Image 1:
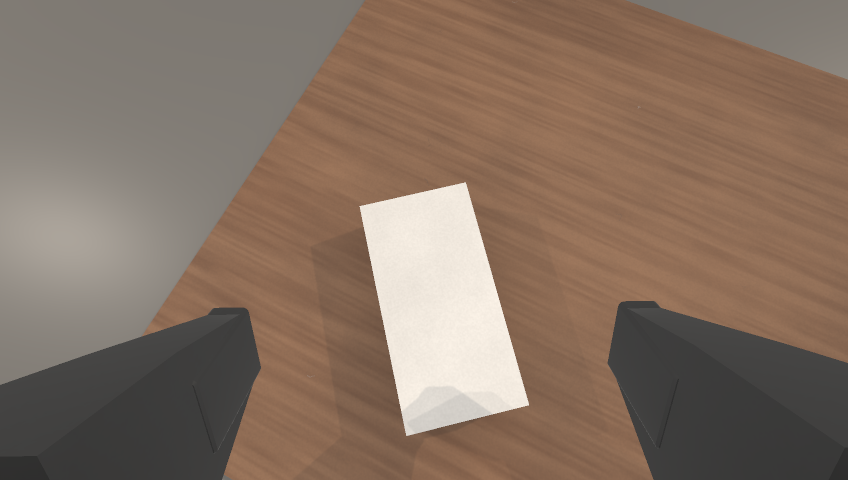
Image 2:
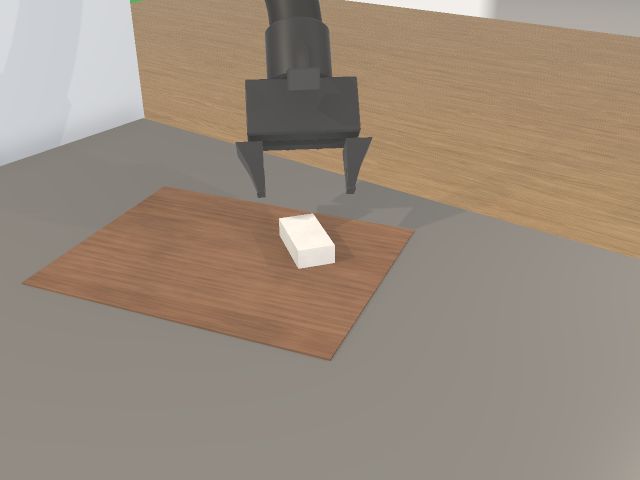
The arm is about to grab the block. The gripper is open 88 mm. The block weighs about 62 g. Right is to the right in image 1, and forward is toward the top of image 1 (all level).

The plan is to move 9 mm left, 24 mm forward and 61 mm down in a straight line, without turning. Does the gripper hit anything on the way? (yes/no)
yes
